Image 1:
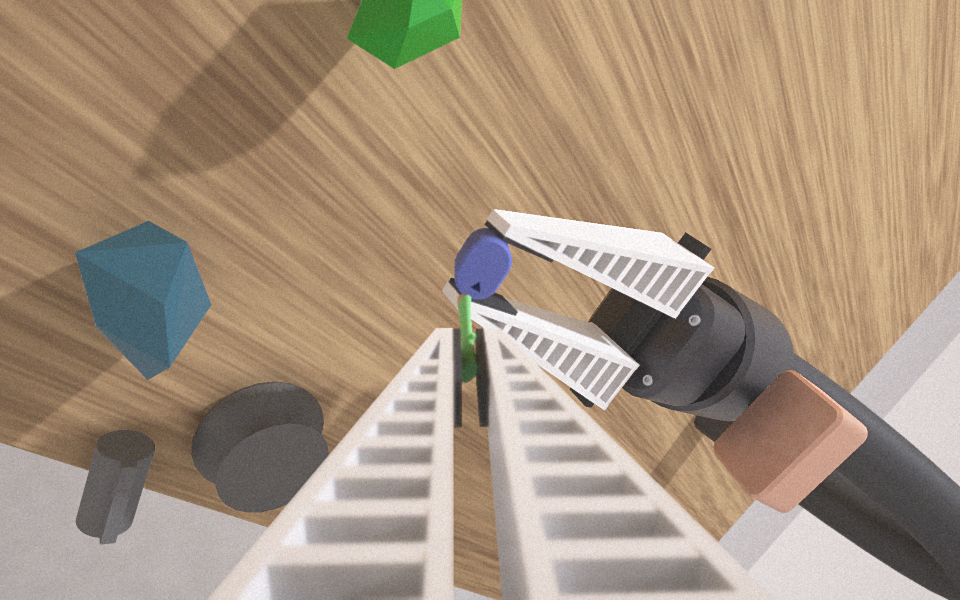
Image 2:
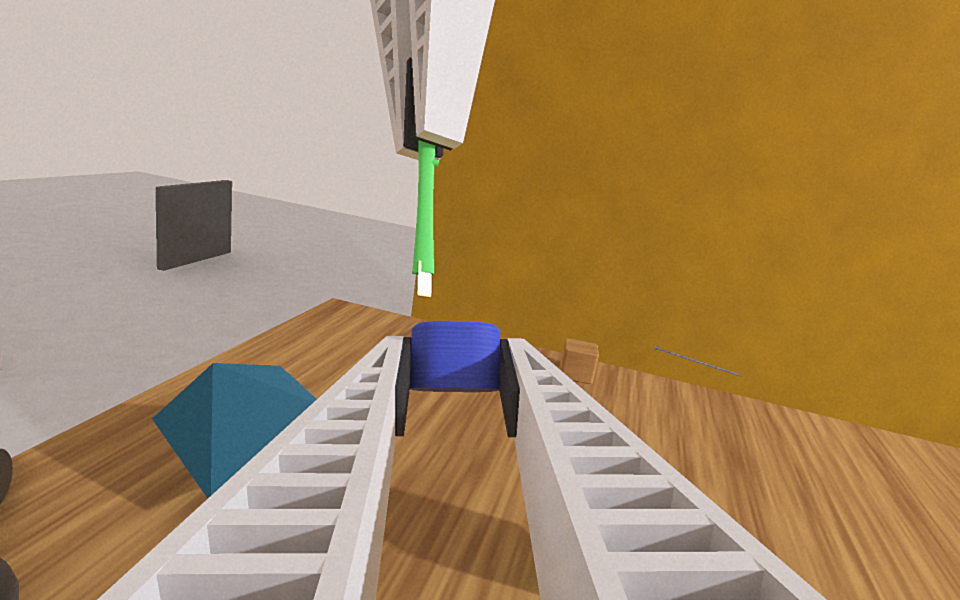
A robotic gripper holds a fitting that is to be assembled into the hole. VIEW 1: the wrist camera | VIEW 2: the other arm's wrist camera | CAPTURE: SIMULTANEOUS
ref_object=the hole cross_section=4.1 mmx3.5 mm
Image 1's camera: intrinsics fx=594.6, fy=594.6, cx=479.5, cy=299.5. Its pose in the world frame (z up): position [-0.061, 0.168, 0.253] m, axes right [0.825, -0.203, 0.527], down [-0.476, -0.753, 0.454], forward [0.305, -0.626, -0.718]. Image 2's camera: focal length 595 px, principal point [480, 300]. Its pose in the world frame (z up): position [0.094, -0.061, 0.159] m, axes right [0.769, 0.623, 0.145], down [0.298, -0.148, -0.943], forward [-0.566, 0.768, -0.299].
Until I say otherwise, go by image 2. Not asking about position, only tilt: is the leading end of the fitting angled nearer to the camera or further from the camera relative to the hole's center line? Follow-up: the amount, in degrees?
0 degrees
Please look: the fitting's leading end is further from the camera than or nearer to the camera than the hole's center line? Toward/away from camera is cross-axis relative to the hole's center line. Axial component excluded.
further
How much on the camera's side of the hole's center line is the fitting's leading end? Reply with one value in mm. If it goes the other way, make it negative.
-3.7
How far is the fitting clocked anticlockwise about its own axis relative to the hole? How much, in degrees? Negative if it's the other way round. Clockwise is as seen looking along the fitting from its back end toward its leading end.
0
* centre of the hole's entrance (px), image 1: [476, 287]
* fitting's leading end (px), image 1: [464, 296]
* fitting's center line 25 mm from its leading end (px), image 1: [465, 325]
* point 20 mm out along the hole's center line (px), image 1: [479, 308]
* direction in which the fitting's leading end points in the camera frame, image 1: [-0.05, -0.34, 0.94]
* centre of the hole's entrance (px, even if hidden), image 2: [430, 325]
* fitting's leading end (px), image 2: [422, 296]
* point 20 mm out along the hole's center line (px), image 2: [433, 249]
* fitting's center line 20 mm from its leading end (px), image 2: [424, 224]
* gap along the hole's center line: 8.2 mm
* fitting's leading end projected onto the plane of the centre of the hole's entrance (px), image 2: [421, 327]
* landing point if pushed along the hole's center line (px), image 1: [463, 288]
